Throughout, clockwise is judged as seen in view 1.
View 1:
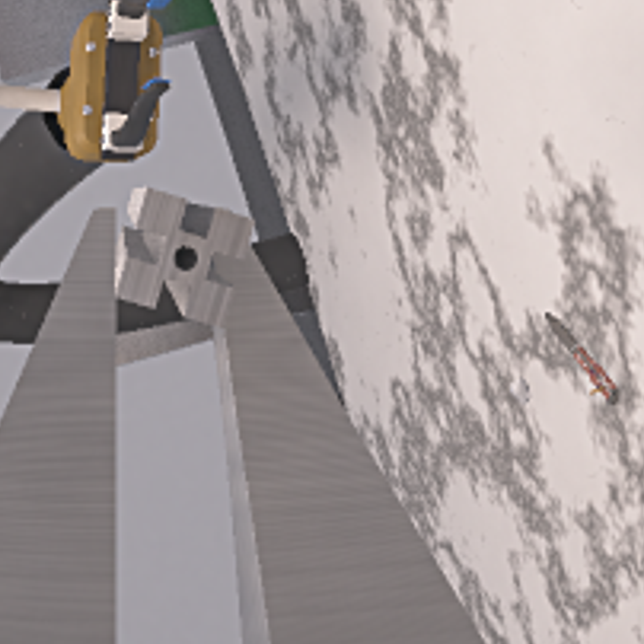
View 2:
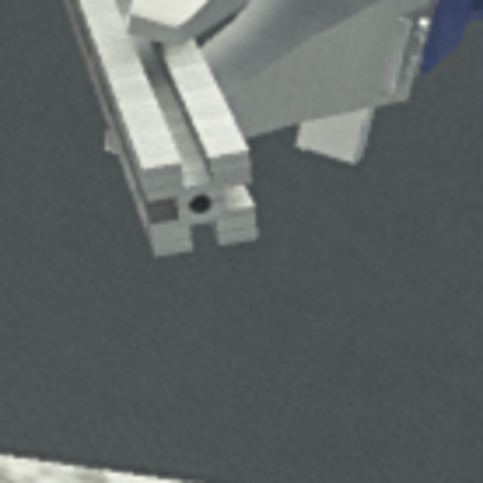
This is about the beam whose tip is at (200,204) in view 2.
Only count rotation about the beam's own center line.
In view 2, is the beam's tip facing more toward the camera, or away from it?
toward
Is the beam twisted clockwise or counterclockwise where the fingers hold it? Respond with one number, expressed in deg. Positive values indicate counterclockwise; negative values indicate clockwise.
-17
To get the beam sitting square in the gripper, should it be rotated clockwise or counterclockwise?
counterclockwise
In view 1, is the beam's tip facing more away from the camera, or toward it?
away
